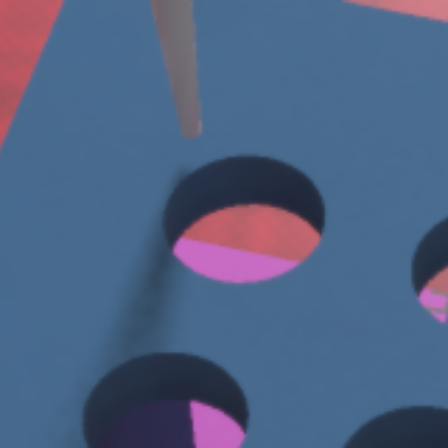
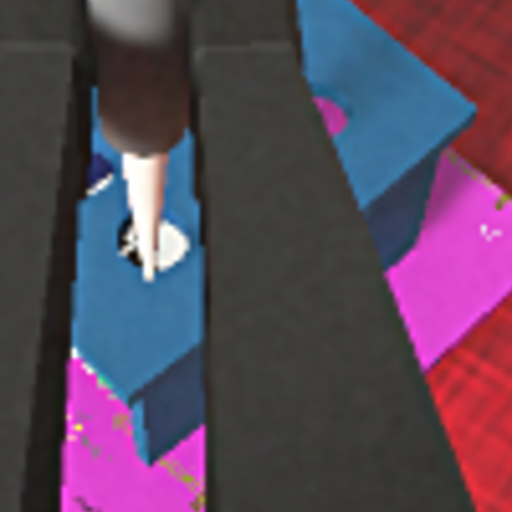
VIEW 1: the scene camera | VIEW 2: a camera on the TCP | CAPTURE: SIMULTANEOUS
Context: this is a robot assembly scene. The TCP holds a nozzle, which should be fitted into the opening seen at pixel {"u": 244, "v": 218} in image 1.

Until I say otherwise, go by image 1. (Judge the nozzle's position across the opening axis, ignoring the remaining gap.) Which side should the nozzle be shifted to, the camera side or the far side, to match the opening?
The camera side, 5.7 mm.

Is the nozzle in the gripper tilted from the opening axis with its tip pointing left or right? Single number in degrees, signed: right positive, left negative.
1.8

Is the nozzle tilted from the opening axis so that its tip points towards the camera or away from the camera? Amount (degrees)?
Towards, 1.6°
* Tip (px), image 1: [191, 130]
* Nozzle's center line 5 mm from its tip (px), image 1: [182, 72]
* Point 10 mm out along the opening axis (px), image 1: [233, 104]
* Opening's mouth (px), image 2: [152, 238]
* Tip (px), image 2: [149, 274]
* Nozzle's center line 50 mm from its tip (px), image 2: [143, 100]
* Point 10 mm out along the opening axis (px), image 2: [150, 205]
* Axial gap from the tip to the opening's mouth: 1.6 mm
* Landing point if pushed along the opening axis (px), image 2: [150, 279]
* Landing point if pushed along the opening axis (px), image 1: [193, 148]

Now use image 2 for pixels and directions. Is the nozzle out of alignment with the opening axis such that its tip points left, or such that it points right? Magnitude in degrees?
Left, 0.7°
